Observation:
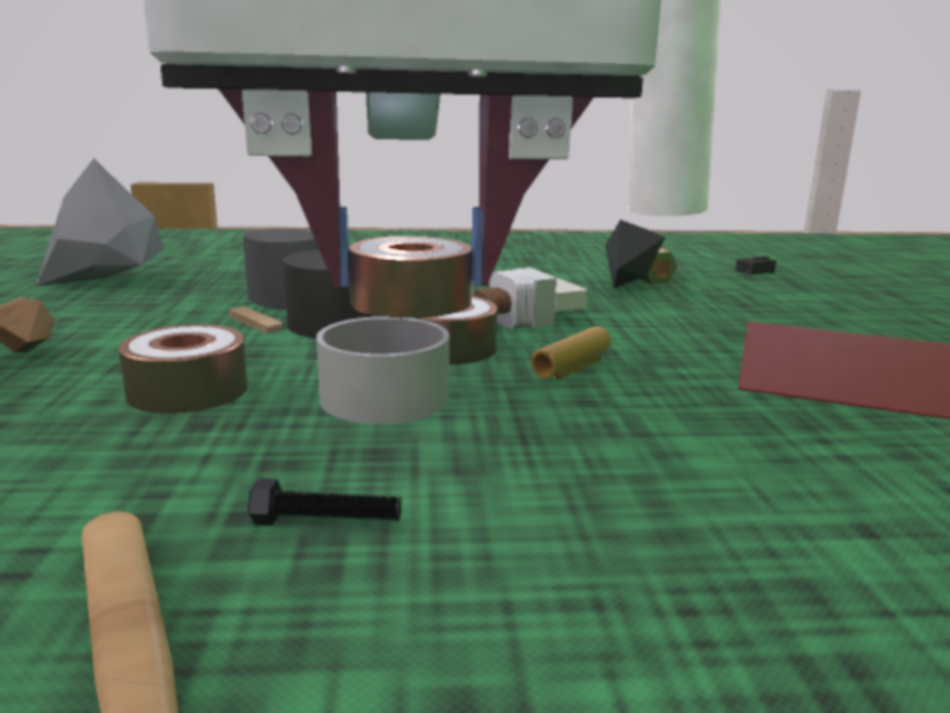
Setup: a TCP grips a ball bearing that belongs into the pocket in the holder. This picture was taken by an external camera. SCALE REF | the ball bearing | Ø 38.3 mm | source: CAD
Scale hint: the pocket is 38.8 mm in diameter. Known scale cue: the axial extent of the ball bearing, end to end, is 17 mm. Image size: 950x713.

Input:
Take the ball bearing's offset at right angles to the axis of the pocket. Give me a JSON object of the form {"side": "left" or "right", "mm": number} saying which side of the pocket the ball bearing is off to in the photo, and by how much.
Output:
{"side": "right", "mm": 9.0}
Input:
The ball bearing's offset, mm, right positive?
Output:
9.0 mm
